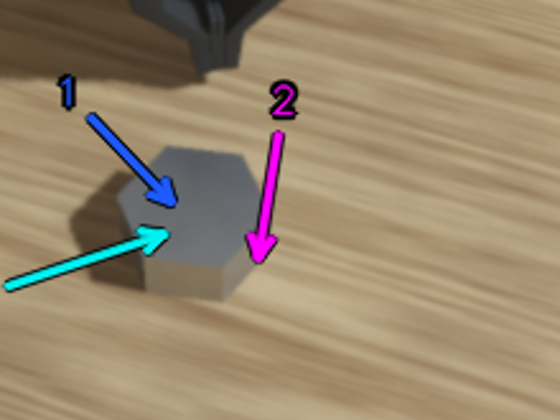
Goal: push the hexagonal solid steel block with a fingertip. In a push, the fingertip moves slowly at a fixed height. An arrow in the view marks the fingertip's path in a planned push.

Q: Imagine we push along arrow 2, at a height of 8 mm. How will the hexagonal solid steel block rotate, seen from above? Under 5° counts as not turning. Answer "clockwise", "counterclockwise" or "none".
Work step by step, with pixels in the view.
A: The push goes from (278, 134) to (258, 257).
In the view, it goes mostly down.
The center of mass is at (194, 223).
The push's line passes right of the center of mass.
Pushing down, right of the center of mass, turns it clockwise.
Answer: clockwise
